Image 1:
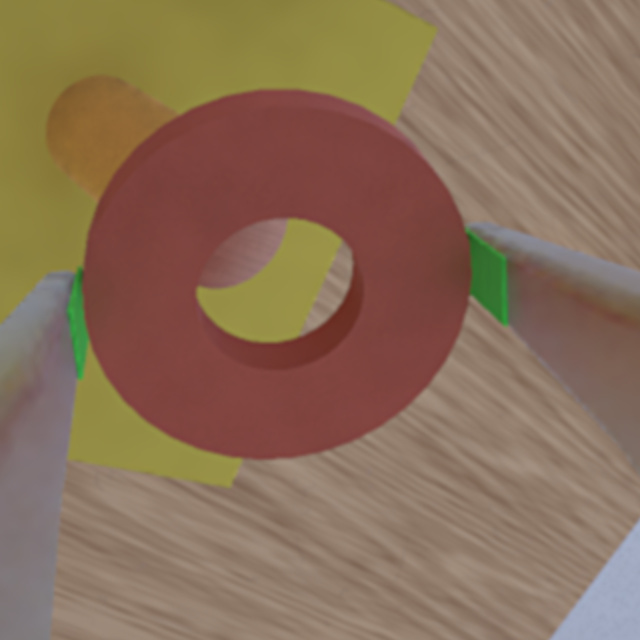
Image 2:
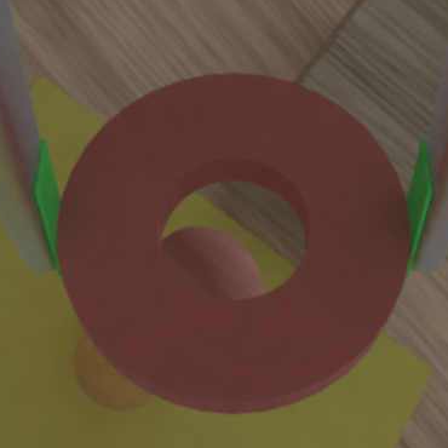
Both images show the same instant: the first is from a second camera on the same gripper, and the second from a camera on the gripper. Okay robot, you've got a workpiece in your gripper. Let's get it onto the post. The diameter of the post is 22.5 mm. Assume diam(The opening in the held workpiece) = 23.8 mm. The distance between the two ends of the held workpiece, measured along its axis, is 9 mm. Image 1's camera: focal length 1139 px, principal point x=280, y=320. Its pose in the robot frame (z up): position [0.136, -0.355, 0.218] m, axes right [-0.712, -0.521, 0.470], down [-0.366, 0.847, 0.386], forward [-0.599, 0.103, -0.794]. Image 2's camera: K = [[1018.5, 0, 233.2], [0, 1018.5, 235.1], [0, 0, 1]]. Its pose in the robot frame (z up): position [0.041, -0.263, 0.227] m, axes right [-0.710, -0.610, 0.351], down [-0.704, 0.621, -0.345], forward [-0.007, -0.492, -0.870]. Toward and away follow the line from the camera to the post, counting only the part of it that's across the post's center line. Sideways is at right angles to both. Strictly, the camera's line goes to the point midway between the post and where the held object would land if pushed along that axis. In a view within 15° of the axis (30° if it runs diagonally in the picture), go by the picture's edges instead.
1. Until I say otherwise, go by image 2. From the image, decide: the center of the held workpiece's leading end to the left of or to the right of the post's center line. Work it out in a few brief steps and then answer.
Leading end at x=233, y=247, post at x=205, y=284
Gap along the axis ≈ 19.8 mm
Pushed straight on, it lands at x=195, y=283
Its miss has a component of 10.4 px to the left
Scale that way ≈ 5.29 px/mm
Offset = 10.4 / 5.29 = 2.0 mm
Answer: Left
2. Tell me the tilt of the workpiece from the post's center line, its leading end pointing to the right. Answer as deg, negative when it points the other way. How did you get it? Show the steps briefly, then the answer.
Leading end at x=233, y=247
10 mm back along its center line: x=233, y=223
If it were straight, that would be at x=256, y=225
The difference has a component of 21.4 px to the left
At about 6.1 px/mm, that's 21.4 / 6.1 = 3.5 mm
Its tail end leans asin(3.5 / 10) = 20° that way, so its leading end points to the right
Answer: 20
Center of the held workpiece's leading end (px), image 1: x=273, y=271
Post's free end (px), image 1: x=226, y=224
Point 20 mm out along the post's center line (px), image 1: x=285, y=267
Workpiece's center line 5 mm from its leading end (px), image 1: x=277, y=285
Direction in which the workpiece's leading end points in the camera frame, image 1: [-0.13, -0.46, 0.88]
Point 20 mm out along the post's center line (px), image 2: x=245, y=247
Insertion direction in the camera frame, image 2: [-0.35, 0.35, 0.87]
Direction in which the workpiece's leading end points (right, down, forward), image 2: [0.00, 0.37, 0.93]
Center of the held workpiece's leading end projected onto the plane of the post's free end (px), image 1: x=215, y=227
